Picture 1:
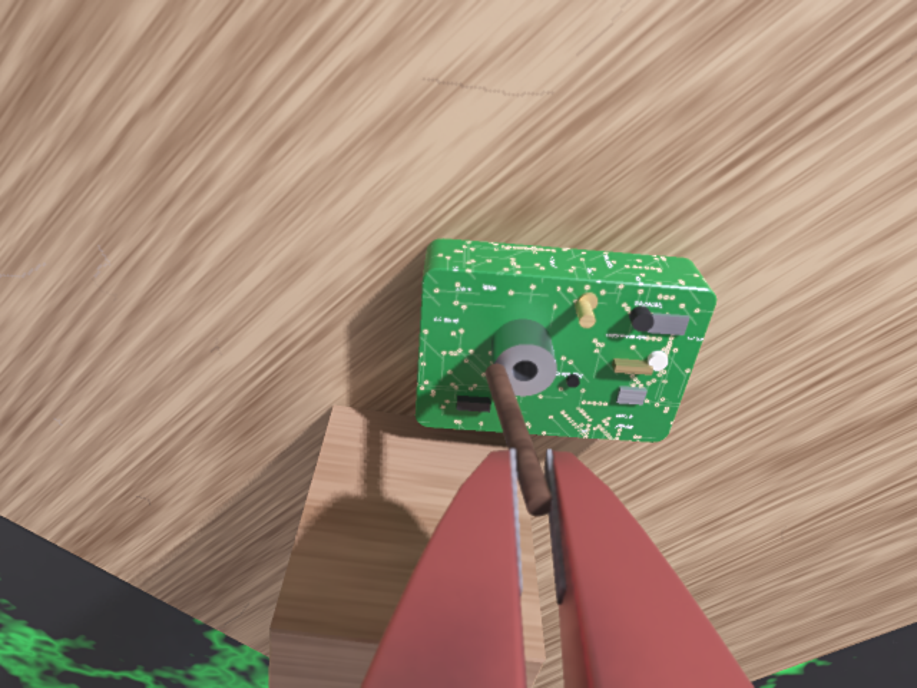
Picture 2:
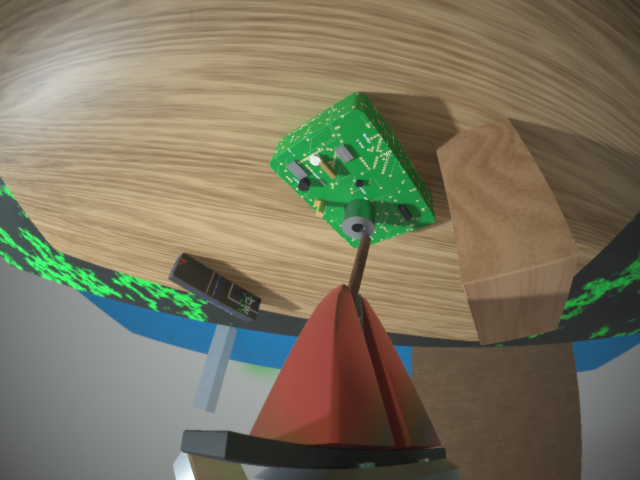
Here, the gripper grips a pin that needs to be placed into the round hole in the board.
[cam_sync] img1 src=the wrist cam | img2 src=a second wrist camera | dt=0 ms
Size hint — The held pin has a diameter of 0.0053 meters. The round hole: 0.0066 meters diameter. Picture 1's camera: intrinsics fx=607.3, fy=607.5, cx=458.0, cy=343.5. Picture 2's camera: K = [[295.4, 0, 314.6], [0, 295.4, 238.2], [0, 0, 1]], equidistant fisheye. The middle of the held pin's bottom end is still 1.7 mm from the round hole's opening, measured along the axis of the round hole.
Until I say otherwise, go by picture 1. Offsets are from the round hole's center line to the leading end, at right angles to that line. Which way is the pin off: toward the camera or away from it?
Toward the camera, 2 mm.

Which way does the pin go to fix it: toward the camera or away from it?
Away from the camera, 2 mm.

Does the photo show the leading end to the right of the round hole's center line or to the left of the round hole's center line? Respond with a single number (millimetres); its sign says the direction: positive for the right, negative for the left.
-7

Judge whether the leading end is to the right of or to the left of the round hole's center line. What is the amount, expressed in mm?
left, 7 mm

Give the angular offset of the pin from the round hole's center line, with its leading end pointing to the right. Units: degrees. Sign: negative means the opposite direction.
-9

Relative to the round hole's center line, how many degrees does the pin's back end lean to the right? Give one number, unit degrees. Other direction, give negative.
9
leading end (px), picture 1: (495, 372)
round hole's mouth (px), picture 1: (524, 370)
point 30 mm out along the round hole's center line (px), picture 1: (535, 454)
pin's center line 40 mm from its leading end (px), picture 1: (533, 486)
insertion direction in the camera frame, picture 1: [0.01, -0.55, 0.83]
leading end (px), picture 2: (365, 239)
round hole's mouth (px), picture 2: (358, 228)
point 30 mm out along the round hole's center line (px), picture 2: (352, 281)
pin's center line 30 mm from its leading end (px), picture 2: (353, 288)
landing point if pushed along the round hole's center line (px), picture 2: (366, 236)
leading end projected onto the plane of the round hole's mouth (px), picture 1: (495, 368)
